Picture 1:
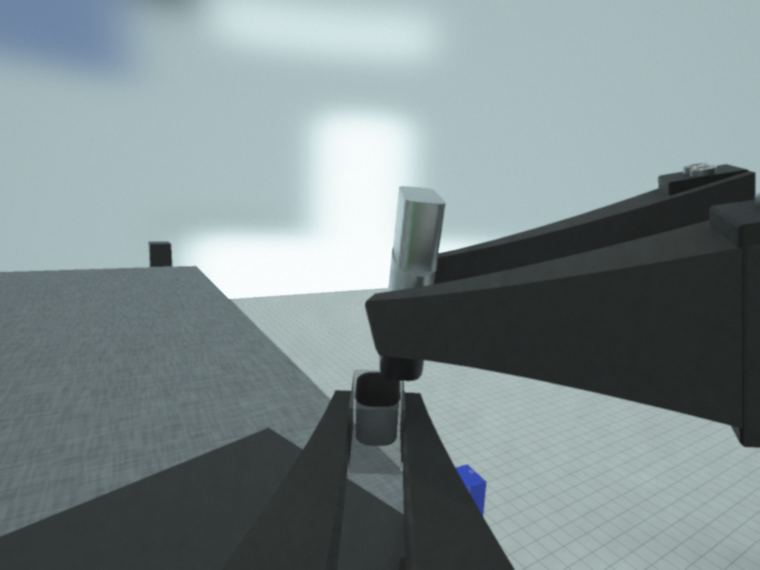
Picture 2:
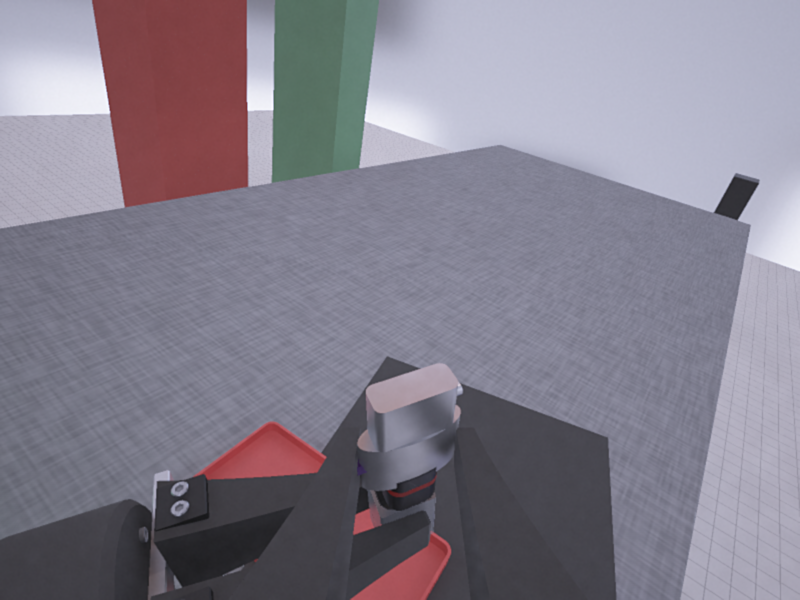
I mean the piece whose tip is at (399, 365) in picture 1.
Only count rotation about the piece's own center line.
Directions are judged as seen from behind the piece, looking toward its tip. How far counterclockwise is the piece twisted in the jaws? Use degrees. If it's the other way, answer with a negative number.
25
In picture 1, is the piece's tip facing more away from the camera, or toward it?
Away
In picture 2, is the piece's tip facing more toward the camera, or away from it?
Away
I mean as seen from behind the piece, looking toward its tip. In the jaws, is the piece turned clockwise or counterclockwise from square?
Counterclockwise
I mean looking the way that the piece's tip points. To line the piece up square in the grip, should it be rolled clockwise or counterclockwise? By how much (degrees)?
Clockwise, 25°
